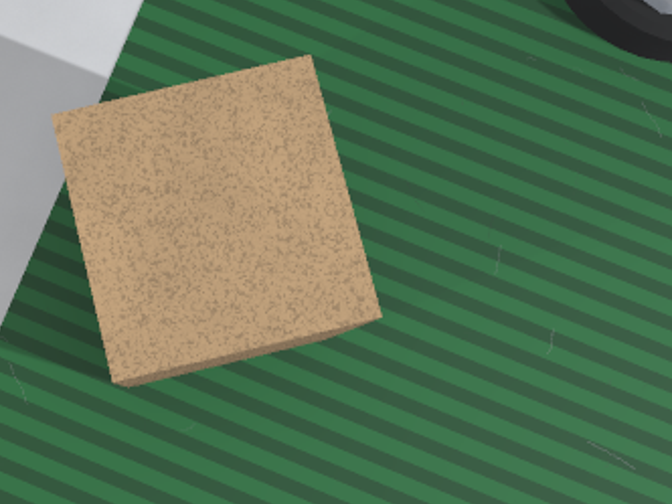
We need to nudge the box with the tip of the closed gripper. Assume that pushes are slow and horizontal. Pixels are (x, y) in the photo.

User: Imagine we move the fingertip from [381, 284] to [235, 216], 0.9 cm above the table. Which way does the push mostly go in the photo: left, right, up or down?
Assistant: left

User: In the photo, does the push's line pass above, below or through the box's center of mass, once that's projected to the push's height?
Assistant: Above it

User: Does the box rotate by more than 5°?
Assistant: Yes
